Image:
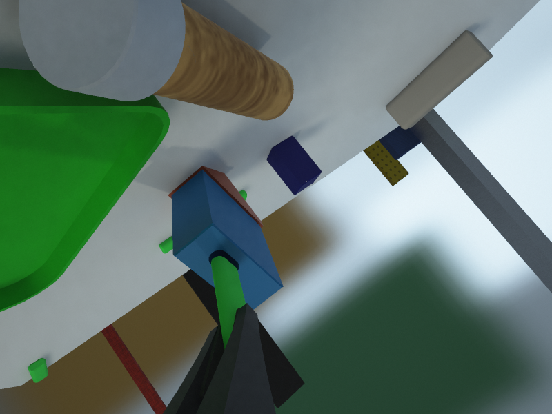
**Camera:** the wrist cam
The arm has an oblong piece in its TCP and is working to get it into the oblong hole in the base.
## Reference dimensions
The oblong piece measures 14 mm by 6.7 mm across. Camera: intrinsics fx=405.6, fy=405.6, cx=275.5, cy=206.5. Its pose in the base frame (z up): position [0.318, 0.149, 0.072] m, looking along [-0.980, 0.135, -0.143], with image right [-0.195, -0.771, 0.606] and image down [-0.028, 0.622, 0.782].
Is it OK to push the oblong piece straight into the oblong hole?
Yes. It's lined up and straight, so slide it straight in.
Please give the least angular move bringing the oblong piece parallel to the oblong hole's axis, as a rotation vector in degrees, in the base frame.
[0, 0, 0]
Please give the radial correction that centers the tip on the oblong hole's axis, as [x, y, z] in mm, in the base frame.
[-0.3, 0.0, 0.4]
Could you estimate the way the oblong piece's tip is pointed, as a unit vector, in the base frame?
[-0.78, 0.00, -0.63]
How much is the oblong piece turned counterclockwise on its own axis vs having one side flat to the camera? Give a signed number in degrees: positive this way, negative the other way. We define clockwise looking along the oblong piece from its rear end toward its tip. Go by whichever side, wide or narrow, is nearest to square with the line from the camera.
32
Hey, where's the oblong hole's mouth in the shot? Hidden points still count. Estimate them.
(224, 263)
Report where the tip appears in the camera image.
(224, 266)
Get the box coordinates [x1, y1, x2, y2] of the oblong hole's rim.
[208, 250, 239, 275]
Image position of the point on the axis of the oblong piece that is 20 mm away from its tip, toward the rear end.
(230, 296)
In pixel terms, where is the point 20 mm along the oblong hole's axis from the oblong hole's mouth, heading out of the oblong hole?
(230, 292)
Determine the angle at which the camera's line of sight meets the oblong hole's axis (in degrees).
37°
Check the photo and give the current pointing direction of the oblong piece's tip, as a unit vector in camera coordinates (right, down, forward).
[-0.23, -0.47, 0.85]
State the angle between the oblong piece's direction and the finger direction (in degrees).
21°
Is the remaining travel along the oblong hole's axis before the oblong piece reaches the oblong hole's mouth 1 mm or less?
No
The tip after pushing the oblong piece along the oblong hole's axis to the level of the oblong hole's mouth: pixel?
(223, 262)
